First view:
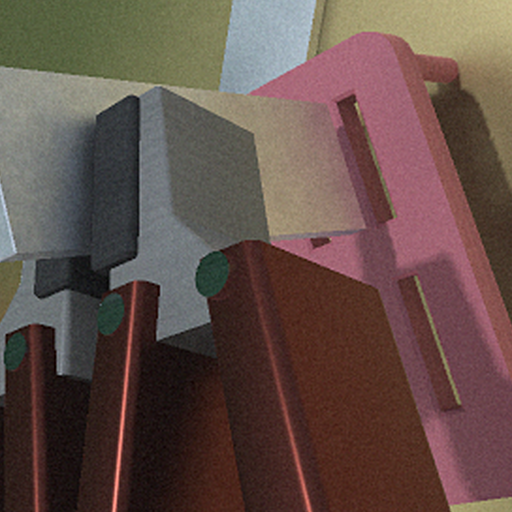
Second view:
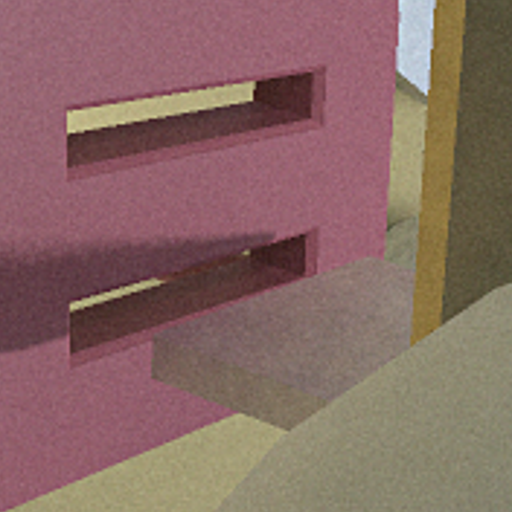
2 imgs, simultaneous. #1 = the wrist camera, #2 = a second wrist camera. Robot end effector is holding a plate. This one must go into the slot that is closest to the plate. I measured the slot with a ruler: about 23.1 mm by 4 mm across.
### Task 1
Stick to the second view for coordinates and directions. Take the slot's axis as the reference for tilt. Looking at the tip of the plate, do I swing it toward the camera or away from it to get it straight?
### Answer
Away

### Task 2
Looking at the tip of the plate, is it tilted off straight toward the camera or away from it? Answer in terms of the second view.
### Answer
Toward

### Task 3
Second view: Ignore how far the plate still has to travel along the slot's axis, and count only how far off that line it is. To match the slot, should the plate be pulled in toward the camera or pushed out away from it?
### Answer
Pushed out
